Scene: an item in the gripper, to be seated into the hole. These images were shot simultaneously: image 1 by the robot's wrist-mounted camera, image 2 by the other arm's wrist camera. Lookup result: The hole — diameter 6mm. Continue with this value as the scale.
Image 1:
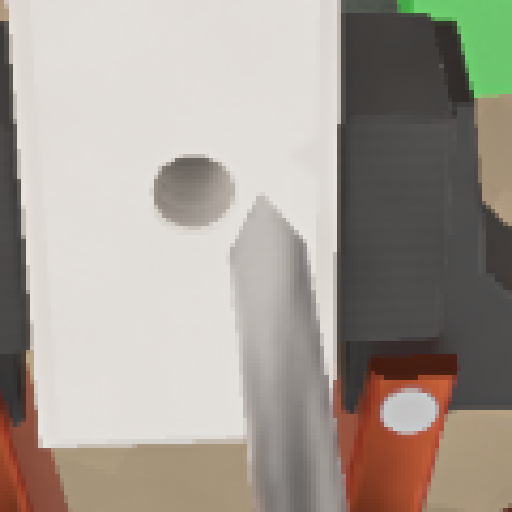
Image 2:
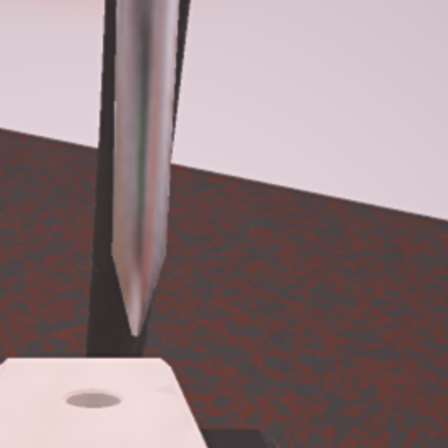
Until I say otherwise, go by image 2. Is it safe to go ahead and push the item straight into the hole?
No. Shift the item 4.4 mm left and 3.0 mm toward the camera. Then push it straight in.
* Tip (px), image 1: [261, 199]
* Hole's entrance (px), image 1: [193, 194]
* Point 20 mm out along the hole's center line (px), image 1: [205, 342]
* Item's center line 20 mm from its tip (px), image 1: [280, 354]
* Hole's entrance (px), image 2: [93, 397]
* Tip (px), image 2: [136, 334]
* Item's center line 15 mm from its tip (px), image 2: [141, 179]
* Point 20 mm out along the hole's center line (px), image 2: [94, 192]
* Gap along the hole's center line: 6.1 mm
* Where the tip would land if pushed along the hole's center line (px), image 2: [134, 390]
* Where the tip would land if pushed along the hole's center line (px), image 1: [256, 158]
